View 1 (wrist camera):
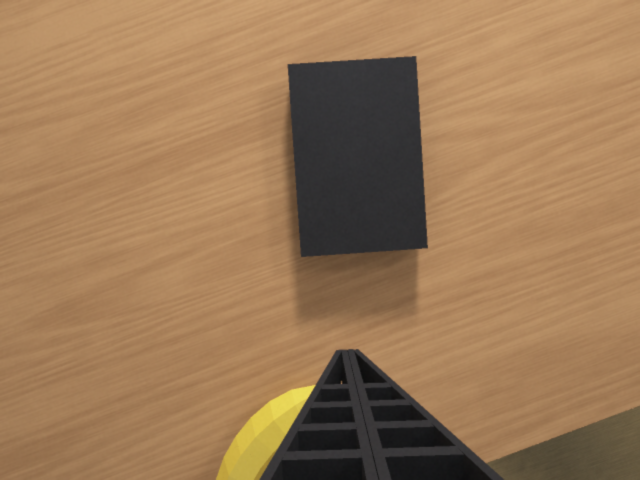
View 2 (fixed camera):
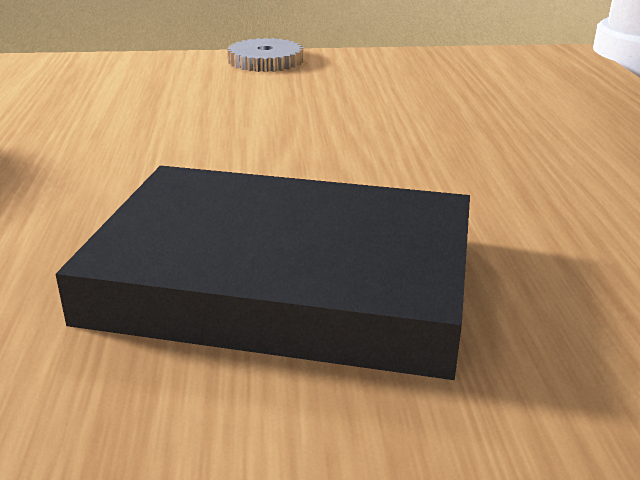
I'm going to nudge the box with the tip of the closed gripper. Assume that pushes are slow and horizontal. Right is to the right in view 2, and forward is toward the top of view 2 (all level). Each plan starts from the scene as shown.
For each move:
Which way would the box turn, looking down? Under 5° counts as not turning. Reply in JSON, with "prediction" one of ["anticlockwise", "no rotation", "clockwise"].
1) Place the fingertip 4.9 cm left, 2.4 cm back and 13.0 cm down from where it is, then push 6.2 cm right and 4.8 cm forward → {"prediction": "anticlockwise"}
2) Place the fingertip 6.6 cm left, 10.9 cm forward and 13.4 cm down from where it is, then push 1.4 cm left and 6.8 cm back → {"prediction": "clockwise"}
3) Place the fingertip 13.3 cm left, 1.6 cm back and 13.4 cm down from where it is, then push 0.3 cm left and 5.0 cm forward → {"prediction": "clockwise"}
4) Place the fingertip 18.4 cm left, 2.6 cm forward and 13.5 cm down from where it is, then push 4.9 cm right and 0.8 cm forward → {"prediction": "no rotation"}
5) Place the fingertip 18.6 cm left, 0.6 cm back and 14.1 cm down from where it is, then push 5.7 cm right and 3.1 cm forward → {"prediction": "clockwise"}
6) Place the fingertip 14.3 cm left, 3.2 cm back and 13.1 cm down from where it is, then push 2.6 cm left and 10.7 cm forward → {"prediction": "clockwise"}
